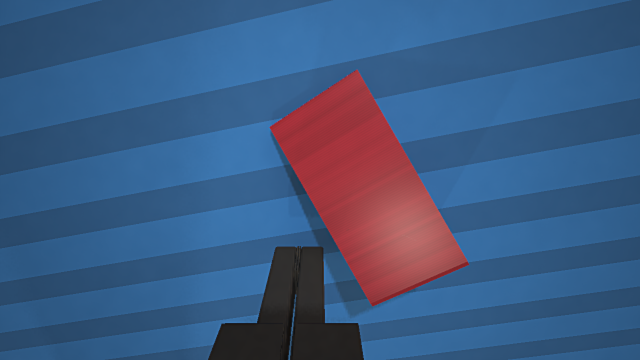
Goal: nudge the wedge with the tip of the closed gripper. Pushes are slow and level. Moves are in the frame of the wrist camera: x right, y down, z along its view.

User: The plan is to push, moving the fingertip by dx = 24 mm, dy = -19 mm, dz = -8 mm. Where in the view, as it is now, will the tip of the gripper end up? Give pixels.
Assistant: (350, 220)

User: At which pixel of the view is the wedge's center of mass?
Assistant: (375, 206)

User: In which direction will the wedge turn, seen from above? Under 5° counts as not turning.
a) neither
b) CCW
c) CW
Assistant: a
